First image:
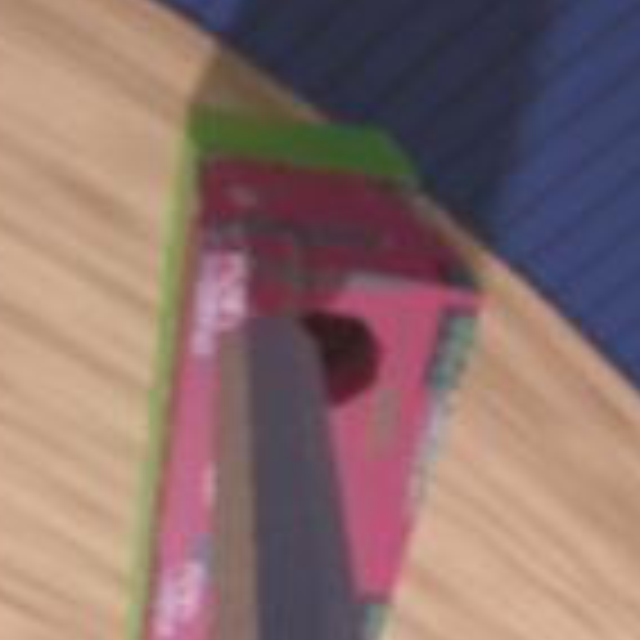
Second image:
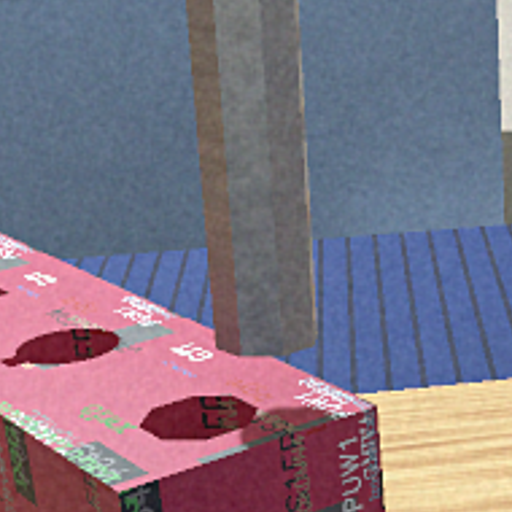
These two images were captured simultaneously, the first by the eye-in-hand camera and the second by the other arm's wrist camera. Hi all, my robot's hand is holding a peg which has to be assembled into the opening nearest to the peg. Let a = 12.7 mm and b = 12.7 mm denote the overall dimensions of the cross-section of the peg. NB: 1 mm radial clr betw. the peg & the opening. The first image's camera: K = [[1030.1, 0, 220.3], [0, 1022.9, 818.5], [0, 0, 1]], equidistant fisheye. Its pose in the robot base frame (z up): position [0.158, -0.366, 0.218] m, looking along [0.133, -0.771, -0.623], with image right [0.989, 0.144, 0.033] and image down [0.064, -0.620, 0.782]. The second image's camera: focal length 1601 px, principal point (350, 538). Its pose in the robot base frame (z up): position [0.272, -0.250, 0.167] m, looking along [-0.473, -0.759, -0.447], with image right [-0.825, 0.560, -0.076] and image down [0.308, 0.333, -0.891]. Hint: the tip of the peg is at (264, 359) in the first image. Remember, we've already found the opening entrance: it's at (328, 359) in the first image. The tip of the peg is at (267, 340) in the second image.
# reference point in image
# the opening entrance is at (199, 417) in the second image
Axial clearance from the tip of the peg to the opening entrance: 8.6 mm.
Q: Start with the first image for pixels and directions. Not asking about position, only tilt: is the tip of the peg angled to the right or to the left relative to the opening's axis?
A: Right
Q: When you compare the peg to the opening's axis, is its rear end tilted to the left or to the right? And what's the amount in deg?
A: Left, 2°
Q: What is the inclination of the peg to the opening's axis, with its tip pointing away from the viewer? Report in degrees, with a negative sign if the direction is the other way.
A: 1
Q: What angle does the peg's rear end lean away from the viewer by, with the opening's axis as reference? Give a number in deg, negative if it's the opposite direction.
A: -1
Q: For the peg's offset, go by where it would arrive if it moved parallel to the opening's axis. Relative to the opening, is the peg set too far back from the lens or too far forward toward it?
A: Too far forward toward the lens, 6.1 mm.
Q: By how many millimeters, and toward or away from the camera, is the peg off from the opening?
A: 6.1 mm toward the camera.
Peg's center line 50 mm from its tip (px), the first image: (282, 604)
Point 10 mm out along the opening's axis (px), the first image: (337, 392)
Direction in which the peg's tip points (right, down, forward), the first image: [0.00, -0.78, 0.63]
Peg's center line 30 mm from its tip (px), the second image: (250, 104)
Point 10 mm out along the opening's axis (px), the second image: (189, 344)
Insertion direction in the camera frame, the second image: [0.08, 0.89, 0.45]
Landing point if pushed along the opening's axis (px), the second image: (273, 403)
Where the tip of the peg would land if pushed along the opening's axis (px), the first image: (260, 332)
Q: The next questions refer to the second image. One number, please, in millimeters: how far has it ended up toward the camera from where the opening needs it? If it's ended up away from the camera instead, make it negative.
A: -2.2 mm
